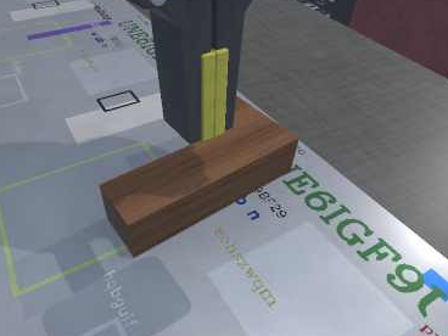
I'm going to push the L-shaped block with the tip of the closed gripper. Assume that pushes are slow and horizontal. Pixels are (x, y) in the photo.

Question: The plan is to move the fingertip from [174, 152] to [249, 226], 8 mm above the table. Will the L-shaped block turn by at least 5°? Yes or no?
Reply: Yes
